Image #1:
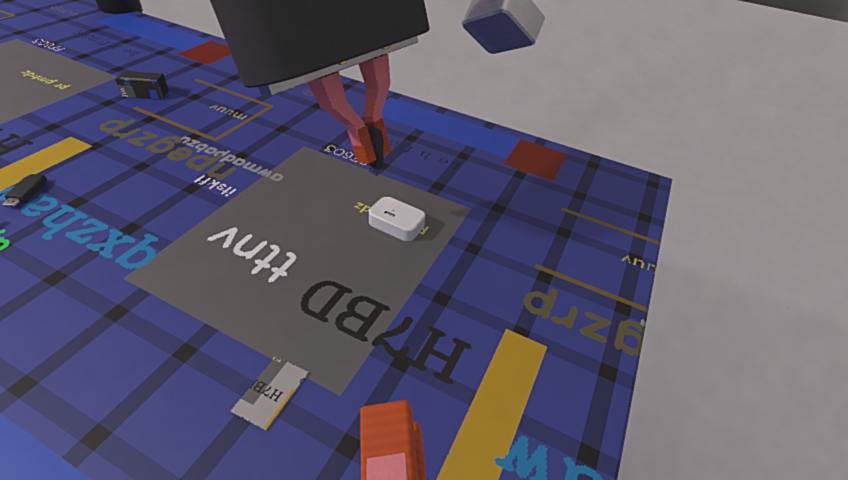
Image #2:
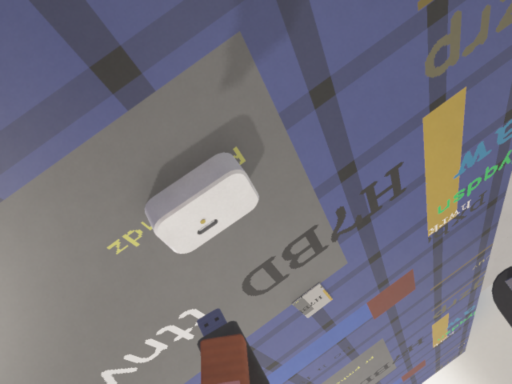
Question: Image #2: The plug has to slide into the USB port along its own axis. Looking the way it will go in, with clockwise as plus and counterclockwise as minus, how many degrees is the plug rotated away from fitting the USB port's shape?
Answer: +11°
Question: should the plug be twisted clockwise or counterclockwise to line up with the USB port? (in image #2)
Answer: counterclockwise
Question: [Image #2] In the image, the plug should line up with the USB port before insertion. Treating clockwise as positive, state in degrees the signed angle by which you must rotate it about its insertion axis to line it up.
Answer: -11°
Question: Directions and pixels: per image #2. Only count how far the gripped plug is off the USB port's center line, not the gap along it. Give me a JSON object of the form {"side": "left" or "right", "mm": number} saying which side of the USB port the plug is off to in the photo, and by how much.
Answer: {"side": "left", "mm": 14}
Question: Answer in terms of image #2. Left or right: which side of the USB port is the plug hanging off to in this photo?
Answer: left
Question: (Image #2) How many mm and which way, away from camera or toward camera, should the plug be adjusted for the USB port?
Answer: 2 mm toward the camera.
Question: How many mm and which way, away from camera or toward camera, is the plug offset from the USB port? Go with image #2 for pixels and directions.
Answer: 2 mm away from the camera.
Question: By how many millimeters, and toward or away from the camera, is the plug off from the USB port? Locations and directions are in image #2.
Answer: 2 mm away from the camera.
